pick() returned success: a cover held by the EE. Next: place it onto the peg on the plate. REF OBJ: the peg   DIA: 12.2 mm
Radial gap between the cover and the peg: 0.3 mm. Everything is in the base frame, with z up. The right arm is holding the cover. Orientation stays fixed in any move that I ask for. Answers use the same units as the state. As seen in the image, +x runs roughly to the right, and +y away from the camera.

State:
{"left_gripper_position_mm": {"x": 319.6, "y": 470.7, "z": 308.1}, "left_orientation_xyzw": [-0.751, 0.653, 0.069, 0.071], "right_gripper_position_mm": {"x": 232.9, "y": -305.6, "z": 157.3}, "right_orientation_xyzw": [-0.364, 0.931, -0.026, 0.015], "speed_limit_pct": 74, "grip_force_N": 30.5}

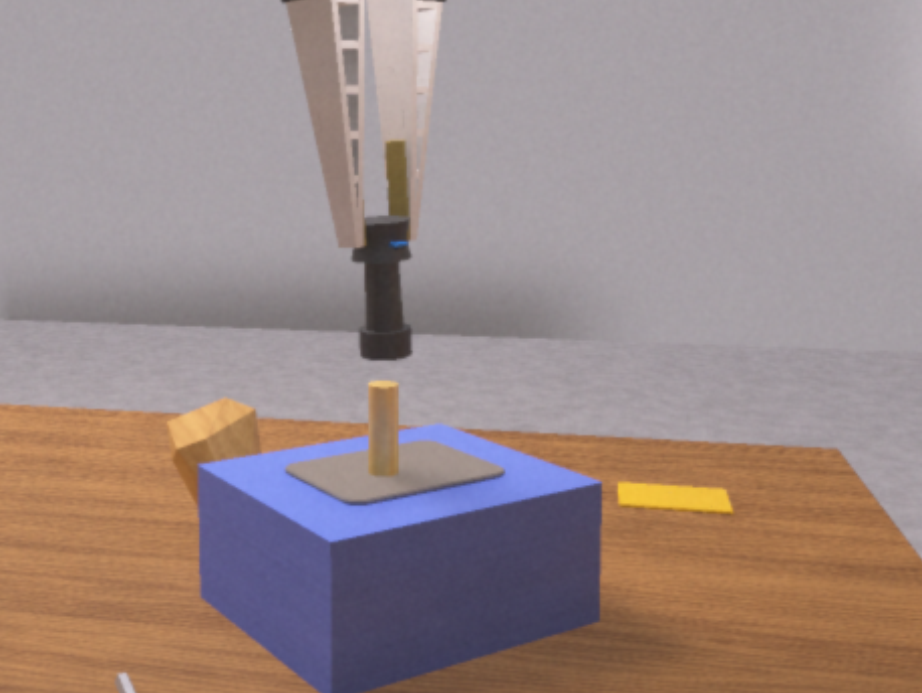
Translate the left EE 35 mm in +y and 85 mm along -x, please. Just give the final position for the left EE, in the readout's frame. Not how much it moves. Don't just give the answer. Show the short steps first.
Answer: Now at {"x": 319.6, "y": 470.7, "z": 308.1}
Move by {"x": -85.0, "y": 35.0, "z": 0.0}
x: 319.6 - 85.0 = 234.6
y: 470.7 + 35.0 = 505.7
z: 308.1 + 0.0 = 308.1
Final answer: {"x": 234.6, "y": 505.7, "z": 308.1}
